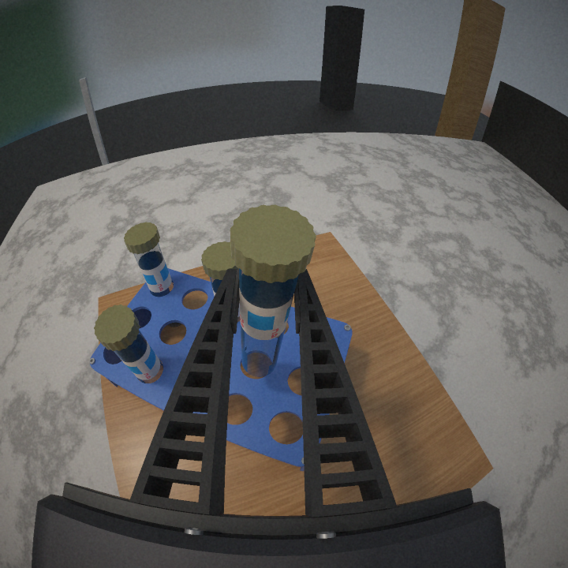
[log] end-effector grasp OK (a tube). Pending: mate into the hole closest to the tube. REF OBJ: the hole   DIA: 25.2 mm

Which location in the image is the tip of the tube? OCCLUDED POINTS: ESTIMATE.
[259, 361]
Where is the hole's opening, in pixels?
[256, 364]
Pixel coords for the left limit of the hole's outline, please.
[240, 366]
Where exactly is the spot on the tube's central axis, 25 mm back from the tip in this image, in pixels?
[260, 346]
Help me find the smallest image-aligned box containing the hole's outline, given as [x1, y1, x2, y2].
[240, 350, 272, 379]
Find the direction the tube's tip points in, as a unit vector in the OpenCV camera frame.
[-0.11, 0.58, 0.81]
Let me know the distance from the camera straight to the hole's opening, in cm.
23.9 cm
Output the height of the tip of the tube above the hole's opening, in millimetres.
26.2 mm
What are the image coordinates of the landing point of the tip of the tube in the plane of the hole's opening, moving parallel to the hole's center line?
[260, 375]
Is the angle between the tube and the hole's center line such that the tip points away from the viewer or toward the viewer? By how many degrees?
away, 6°
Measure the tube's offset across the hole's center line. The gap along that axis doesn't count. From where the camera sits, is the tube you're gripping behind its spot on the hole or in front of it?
In front
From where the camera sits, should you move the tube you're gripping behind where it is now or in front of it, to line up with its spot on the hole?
Behind
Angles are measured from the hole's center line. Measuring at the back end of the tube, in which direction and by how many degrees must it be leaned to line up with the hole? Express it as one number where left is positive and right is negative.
+4°
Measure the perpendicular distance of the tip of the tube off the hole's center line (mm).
10.6 mm
